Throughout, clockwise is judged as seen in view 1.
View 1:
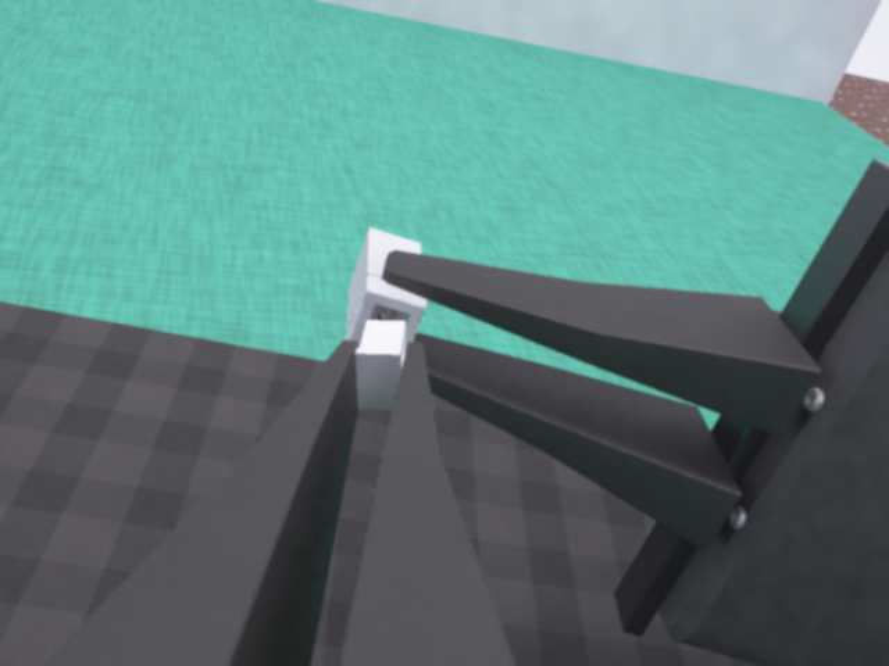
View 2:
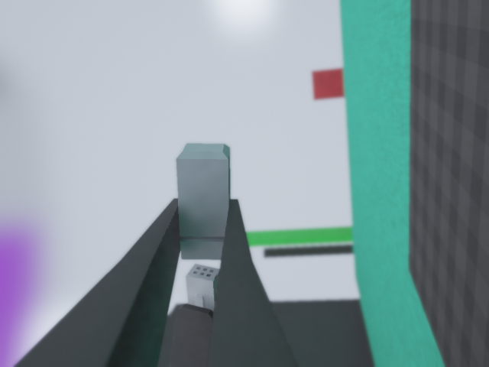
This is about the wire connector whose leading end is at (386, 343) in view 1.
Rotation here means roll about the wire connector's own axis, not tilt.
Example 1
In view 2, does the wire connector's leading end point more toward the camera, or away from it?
toward

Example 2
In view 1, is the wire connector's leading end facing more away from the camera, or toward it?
away
